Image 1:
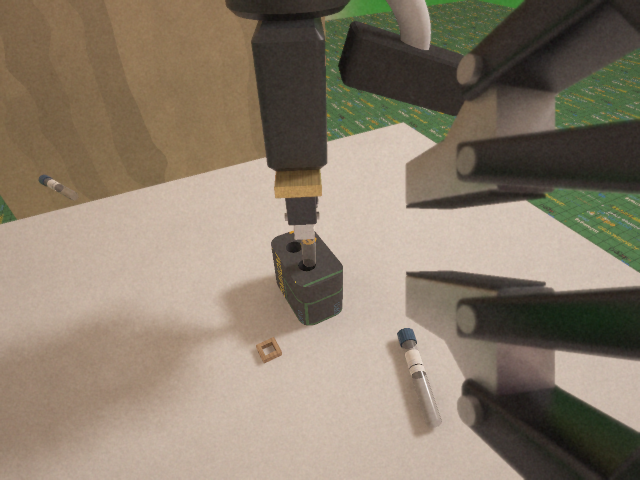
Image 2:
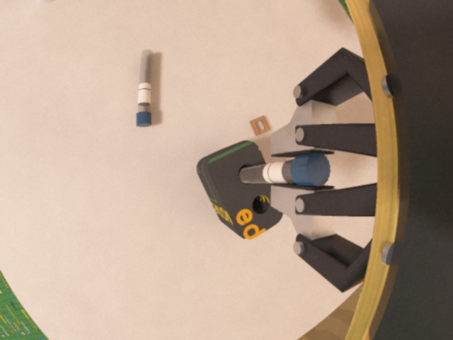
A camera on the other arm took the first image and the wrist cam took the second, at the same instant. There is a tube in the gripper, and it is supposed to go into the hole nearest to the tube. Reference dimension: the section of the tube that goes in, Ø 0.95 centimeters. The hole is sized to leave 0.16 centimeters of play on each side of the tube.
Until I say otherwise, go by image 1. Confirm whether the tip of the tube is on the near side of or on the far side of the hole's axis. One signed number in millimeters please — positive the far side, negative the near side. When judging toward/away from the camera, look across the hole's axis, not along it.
+1
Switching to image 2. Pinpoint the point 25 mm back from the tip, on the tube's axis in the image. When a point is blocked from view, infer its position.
(265, 173)
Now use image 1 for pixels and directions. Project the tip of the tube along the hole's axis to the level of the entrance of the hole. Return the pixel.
(309, 264)
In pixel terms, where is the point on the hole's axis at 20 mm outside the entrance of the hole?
(305, 244)
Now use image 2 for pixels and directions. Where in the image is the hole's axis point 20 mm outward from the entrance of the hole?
(262, 174)
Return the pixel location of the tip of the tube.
(245, 175)
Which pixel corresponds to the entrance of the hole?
(247, 174)
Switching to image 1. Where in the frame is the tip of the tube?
(309, 262)
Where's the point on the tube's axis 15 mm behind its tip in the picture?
(308, 247)
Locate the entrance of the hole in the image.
(307, 264)
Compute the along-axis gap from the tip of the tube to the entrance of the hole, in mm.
1
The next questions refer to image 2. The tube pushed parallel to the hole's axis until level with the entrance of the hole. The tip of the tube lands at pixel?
(245, 175)
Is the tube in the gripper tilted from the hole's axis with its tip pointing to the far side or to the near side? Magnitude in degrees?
0°
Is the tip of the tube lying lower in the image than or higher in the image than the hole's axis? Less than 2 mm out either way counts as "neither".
neither
